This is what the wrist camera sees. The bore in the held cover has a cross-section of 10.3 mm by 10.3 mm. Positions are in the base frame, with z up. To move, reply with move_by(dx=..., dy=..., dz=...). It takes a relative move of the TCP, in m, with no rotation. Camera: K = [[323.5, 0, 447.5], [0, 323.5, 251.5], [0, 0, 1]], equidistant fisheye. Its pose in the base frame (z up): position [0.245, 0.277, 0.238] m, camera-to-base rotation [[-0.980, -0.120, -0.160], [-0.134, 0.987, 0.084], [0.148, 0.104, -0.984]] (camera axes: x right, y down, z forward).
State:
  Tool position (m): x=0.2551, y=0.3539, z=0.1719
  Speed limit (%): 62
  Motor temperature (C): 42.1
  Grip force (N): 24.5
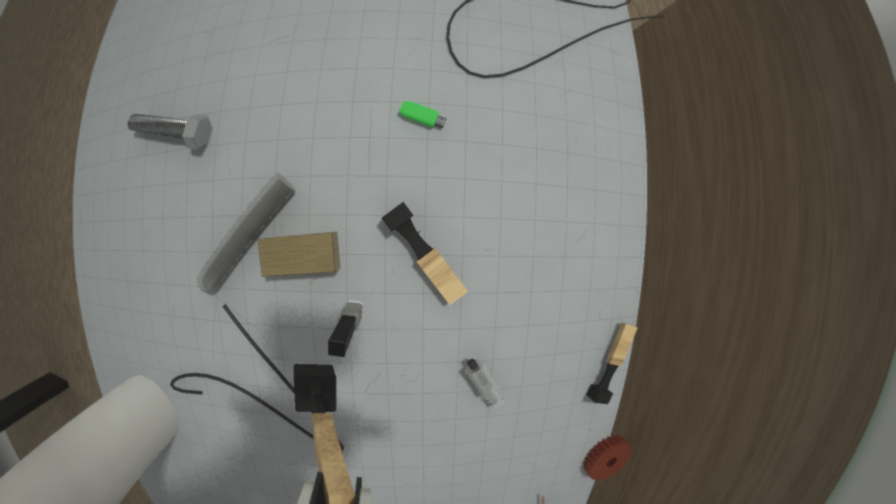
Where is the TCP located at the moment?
x=0.2551, y=0.3539, z=0.1719

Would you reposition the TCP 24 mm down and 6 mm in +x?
move_by(dx=0.0060, dy=0.0000, dz=-0.0240)

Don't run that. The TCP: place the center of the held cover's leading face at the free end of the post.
move_by(dx=-0.0062, dy=-0.0067, dz=-0.0266)
